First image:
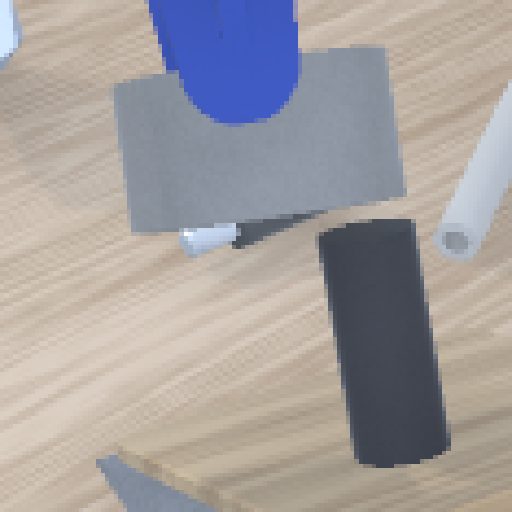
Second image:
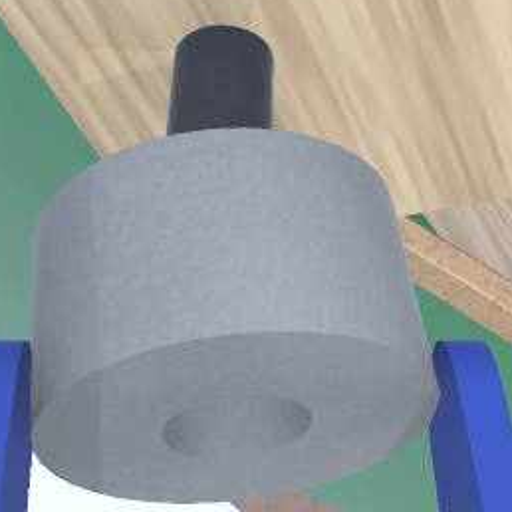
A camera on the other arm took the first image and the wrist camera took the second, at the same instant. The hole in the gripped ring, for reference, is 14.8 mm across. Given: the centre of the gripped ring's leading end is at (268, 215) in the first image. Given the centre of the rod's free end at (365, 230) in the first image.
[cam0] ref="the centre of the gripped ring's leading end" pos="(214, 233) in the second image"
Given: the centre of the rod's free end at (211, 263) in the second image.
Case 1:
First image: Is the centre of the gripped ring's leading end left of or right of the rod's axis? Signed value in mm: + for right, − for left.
-13.3

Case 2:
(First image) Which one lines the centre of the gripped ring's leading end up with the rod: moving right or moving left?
Right

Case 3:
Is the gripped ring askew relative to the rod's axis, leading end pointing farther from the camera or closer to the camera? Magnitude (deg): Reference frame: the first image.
9° closer

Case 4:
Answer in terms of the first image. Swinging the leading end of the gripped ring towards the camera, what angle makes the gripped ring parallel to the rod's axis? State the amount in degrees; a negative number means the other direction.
-9

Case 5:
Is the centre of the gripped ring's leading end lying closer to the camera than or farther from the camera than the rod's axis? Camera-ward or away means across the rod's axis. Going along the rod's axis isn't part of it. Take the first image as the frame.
Closer

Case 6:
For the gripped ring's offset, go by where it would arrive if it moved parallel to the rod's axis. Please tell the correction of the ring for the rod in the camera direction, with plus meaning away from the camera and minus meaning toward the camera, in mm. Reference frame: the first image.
+0.9 mm

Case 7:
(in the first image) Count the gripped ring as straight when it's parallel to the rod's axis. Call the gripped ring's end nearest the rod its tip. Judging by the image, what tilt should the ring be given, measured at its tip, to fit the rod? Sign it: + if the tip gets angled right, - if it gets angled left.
2°

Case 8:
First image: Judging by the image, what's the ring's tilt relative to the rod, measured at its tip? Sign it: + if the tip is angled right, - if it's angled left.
-2°
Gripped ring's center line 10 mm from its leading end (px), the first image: (259, 146)
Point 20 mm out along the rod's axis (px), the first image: (342, 93)
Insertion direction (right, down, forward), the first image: [0.18, 0.97, 0.16]
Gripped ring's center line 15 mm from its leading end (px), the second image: (229, 364)
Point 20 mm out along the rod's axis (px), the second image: (201, 425)
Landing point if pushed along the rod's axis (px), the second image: (216, 198)
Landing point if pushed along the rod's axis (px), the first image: (274, 246)

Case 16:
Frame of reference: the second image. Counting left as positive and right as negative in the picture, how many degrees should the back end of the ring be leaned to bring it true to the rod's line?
9°

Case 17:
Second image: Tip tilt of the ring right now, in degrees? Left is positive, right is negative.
+9°

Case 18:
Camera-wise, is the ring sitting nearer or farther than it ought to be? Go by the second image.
nearer
